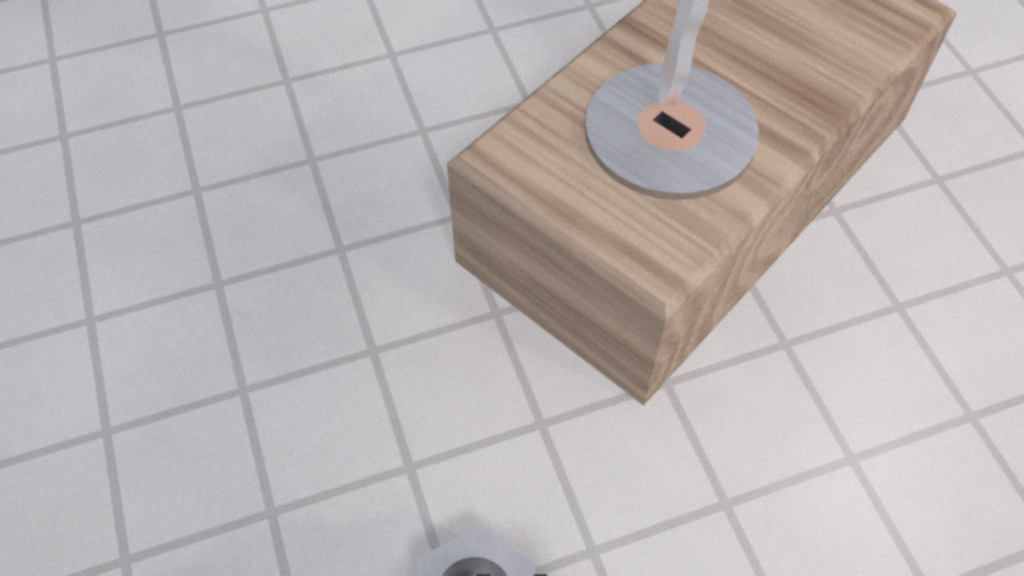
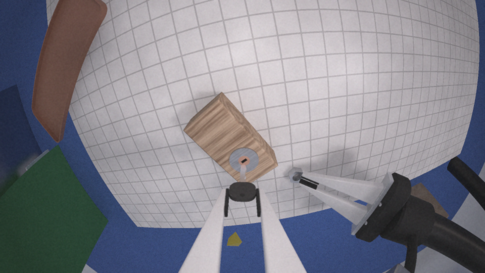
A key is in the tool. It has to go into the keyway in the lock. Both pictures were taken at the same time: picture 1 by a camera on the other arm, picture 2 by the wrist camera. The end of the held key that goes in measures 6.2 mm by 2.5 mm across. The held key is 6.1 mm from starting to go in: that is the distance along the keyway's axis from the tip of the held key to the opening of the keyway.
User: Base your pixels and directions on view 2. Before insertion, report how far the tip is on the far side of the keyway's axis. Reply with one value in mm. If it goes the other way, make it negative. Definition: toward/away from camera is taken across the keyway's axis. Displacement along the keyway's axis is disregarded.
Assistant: 2

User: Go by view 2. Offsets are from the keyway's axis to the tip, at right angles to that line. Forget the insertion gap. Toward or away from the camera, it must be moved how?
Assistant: Toward the camera

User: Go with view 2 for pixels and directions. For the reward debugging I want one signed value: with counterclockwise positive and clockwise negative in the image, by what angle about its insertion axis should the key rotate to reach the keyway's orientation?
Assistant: 40°

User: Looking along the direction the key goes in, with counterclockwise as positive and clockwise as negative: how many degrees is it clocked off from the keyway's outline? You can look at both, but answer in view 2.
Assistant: -40°

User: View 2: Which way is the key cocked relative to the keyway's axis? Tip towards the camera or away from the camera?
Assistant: away

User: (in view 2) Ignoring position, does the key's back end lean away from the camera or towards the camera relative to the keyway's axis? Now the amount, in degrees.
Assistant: towards, 5 degrees

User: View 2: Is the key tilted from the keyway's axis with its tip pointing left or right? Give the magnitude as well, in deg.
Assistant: right, 2 degrees

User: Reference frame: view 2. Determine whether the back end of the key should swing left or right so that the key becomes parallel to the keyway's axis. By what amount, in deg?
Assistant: right, 2 degrees
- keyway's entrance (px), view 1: (671, 124)
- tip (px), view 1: (667, 101)
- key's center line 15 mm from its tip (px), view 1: (686, 34)
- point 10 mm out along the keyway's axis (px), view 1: (679, 85)
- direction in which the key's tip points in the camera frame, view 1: [-0.08, 0.57, 0.81]
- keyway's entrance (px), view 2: (244, 160)
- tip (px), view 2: (243, 165)
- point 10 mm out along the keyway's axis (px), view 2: (244, 166)
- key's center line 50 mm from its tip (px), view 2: (242, 197)
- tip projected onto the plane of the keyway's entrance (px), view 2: (243, 162)
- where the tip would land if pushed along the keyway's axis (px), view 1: (662, 125)

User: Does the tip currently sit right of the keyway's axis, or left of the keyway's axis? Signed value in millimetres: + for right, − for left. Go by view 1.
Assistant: -2

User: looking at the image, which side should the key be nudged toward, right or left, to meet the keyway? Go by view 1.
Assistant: right

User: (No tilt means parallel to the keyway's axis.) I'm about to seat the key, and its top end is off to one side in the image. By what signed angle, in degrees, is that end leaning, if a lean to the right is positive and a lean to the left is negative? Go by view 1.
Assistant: 4°
